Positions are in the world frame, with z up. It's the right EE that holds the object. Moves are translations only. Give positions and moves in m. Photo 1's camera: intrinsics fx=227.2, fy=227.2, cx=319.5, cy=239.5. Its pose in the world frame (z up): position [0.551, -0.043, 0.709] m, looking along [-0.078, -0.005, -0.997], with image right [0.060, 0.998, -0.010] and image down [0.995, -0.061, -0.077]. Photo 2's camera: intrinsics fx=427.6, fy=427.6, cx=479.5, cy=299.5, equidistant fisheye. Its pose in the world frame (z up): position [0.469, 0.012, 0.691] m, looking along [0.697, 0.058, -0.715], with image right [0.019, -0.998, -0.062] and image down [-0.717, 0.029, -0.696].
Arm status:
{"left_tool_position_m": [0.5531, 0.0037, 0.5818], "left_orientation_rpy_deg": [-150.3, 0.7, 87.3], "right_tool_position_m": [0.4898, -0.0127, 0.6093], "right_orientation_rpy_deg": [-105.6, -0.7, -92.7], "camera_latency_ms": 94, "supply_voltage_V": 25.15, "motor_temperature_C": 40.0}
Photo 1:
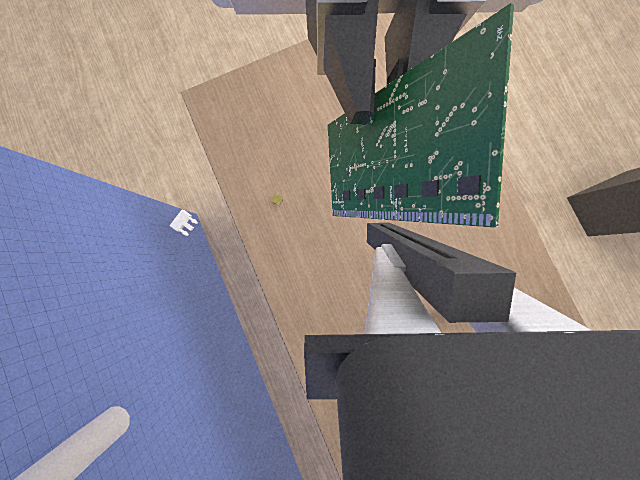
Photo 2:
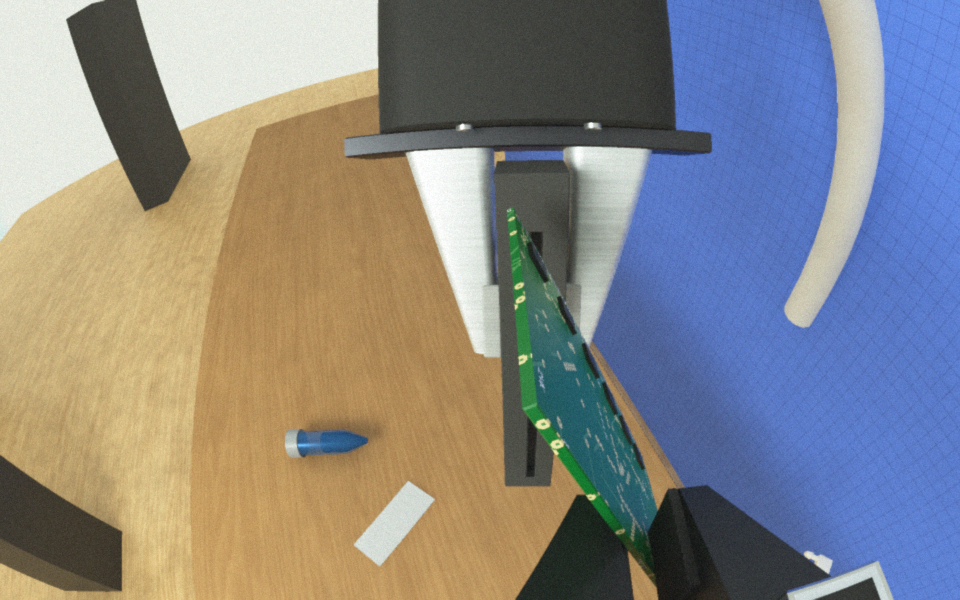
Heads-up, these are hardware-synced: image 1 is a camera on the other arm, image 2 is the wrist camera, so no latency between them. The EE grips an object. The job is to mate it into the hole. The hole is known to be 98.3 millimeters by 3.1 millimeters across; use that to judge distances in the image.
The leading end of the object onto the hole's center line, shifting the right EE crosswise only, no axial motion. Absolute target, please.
[0.4861, 0.0027, 0.5934]
